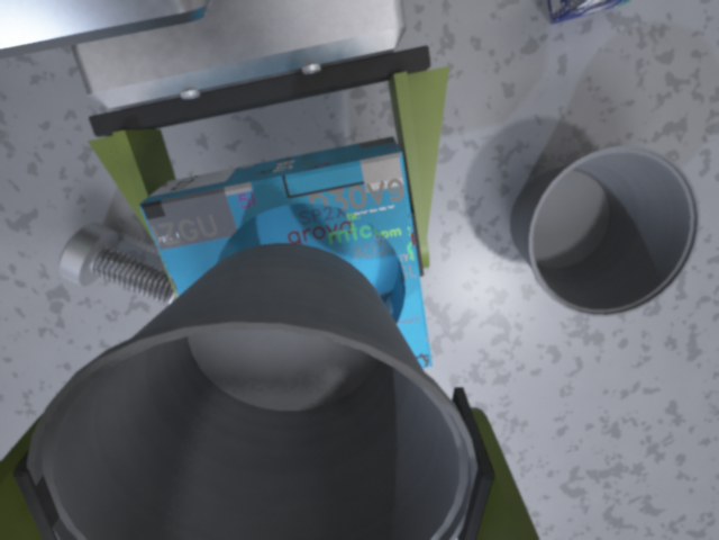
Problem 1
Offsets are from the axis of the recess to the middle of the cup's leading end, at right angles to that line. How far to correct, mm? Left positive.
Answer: -4.5 mm

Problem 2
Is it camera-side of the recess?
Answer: No.

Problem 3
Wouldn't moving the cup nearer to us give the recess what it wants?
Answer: Yes

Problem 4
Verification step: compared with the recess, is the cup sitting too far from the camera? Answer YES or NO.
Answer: YES
